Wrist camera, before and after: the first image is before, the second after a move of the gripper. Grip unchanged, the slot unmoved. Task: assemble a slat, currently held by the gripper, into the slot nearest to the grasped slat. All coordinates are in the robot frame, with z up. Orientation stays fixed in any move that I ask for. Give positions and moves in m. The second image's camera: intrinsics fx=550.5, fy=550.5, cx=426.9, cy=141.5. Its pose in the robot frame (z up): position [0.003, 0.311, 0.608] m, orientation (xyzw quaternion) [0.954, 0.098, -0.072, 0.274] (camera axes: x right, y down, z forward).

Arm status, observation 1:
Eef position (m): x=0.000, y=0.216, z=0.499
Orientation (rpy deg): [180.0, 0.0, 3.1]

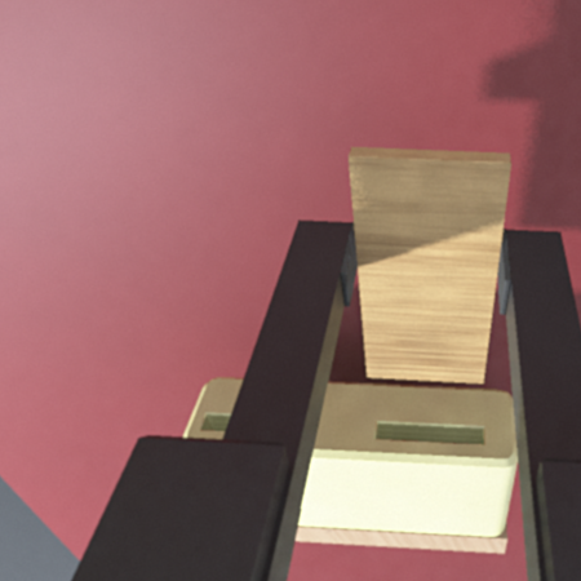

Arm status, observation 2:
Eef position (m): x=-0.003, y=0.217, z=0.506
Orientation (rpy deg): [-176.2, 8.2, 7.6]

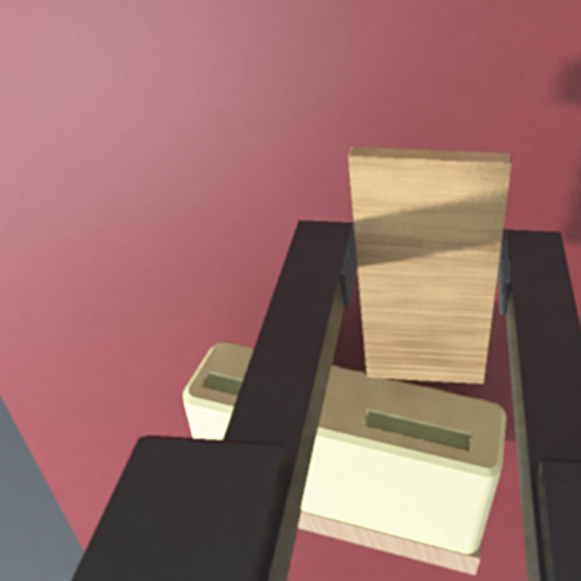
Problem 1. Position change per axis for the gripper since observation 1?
x=-0.003, y=0.001, z=0.007
